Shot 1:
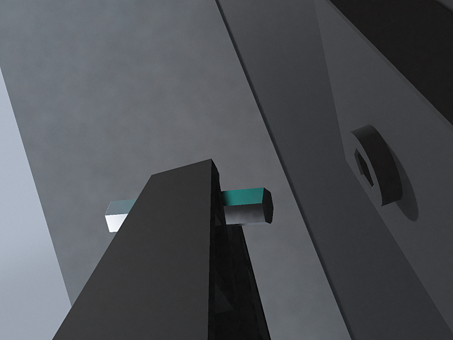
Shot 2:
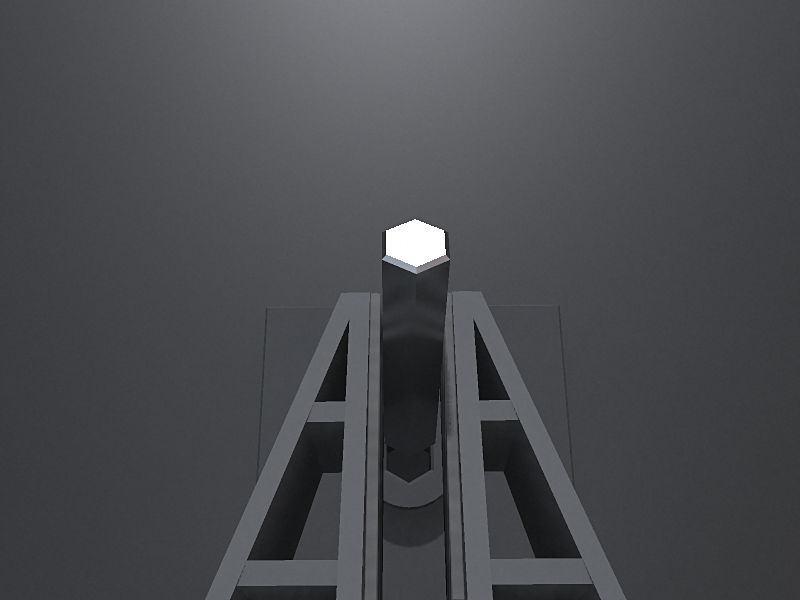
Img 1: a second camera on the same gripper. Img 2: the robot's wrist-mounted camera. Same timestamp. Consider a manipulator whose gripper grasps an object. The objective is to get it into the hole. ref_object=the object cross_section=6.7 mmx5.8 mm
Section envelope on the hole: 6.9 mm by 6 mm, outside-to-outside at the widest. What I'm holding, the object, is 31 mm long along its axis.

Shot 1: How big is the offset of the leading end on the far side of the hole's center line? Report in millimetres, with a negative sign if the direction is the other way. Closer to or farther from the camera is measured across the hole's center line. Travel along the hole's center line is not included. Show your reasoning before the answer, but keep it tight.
Leading end at (269, 205), hole at (363, 169)
Gap along the axis ≈ 16.7 mm
Pushed straight in, it lands at (363, 169)
Its miss has a component of 0.0 px away from the camera
Scale that way ≈ 1.25 px/mm
Offset = 0.0 / 1.25 = 0.0 mm
Answer: 0.0
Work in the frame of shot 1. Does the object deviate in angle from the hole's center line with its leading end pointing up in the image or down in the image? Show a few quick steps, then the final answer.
Leading end at (269, 205)
30 mm back along its center line: (116, 217)
If it were straight, that would be at (108, 267)
The difference has a component of 45.5 px up in the image
At about 5.48 px/mm, that's 45.5 / 5.48 = 8.3 mm
Its back end leans asin(8.3 / 30) = 16° that way, so its leading end points down in the image
Answer: down
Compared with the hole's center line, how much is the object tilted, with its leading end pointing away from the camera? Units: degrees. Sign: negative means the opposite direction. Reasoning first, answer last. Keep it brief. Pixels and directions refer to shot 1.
If it were straight, the object would be seen about 91° from end-on
It's seen about 104° from end-on
Its back end leans 104 - 91 = 13° away from the camera, so its leading end points toward the camera
Answer: -13
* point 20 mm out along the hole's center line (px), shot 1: (251, 212)
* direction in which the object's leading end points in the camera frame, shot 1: [0.94, -0.10, -0.32]
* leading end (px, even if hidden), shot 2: (409, 432)
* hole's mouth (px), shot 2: (408, 456)
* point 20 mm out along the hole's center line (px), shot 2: (409, 427)
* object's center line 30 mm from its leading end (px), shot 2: (415, 248)
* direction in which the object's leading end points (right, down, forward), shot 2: [-0.01, 0.66, 0.75]
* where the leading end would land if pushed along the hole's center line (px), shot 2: (408, 456)
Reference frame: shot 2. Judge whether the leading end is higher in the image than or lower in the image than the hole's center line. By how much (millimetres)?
0.0 mm
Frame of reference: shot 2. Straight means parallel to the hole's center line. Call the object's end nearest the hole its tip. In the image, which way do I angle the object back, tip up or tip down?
Tip up
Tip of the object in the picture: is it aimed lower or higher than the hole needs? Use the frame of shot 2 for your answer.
lower
